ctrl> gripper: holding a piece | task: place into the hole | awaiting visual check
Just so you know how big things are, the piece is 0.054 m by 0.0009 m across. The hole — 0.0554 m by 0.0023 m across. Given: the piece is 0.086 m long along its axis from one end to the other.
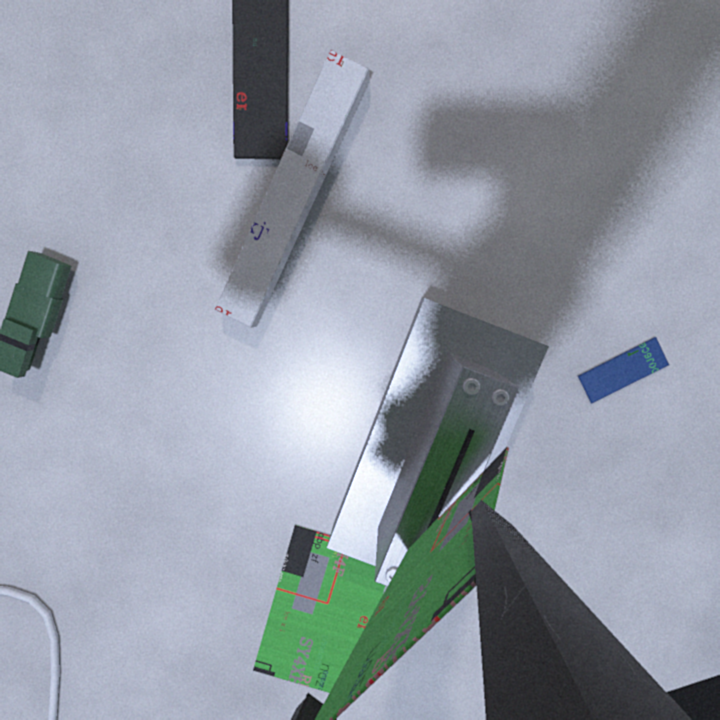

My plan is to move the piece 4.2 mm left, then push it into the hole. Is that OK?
Not yet. Tilt the piece's tail end 16° right and 5° away from the camera, pivoting on its leading end. Roll it 18° counterclockwise, as seen from its tail end. Then make that move, and slide it straight in.
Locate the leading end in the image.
(455, 501)
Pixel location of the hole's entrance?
(442, 499)
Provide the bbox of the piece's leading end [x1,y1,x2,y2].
[409, 448, 506, 549]
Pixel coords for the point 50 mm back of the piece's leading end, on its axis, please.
(423, 574)
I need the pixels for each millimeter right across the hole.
2.8
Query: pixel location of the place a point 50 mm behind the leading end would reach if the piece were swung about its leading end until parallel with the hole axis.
(480, 580)
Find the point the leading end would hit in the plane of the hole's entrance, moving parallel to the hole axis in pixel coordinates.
(453, 495)
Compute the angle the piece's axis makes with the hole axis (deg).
16°
